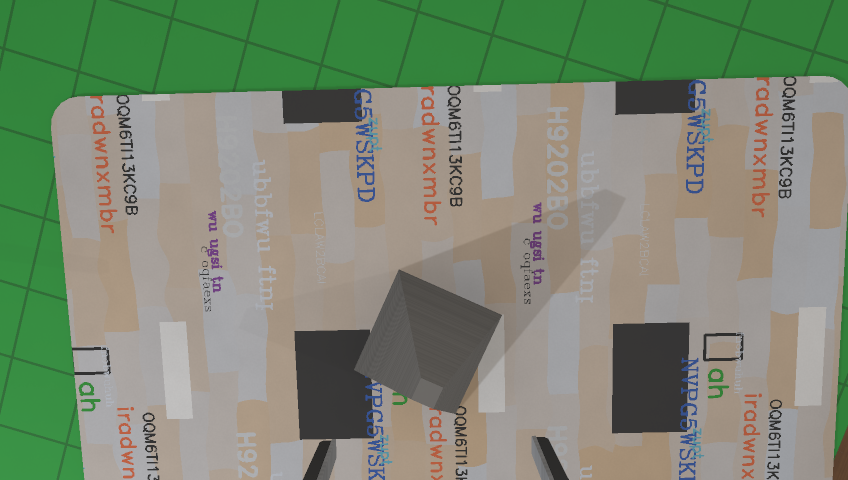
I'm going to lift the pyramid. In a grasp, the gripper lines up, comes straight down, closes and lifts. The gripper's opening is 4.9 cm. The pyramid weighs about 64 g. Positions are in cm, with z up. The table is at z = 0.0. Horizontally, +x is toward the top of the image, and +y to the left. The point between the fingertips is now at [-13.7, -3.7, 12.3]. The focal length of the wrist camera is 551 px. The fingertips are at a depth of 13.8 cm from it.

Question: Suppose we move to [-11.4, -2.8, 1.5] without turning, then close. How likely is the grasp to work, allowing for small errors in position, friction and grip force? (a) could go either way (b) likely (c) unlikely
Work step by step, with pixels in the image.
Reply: Open fingertips: [354, 280] and [465, 278]
Their height above the table: 1.5 cm
Way in: clear.
Between the pads: nothing. They close 0.3 cm to the side of it.
Answer: c
